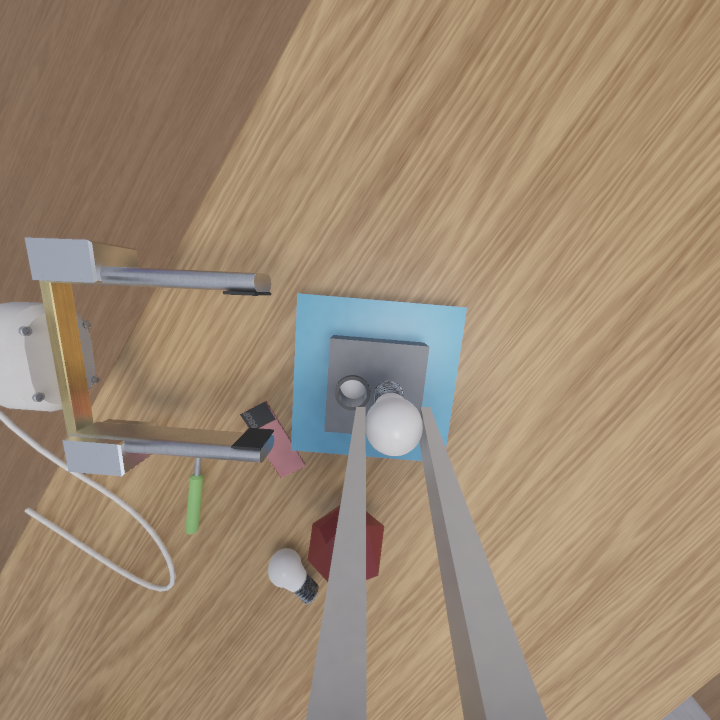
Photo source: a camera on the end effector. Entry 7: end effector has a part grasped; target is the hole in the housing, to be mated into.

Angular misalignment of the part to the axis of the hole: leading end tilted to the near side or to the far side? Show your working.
Leading end at (388, 393)
30 mm back along its center line: (392, 420)
If it were straight, that would be at (392, 411)
The difference has a component of 8.8 px to the far side
At about 1.95 px/mm, that's 8.8 / 1.95 = 4.5 mm
Its tail end leans asin(4.5 / 30) = 9° that way, so its leading end points to the near side
Answer: near side

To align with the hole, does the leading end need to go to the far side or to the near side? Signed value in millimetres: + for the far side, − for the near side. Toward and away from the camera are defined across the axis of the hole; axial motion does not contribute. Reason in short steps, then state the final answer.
Leading end at (388, 393), hole at (352, 393)
Gap along the axis ≈ 17.9 mm
Pushed straight in, it lands at (386, 384)
Its miss has a component of 7.7 px to the near side
Scale that way ≈ 1.5 px/mm
Offset = 7.7 / 1.5 = 5.1 mm
Answer: 5.1

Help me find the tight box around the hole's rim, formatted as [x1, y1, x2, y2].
[338, 380, 366, 407]

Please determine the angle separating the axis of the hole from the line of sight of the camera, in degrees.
18

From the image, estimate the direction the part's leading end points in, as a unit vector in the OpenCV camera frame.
[0.02, -0.34, 0.94]
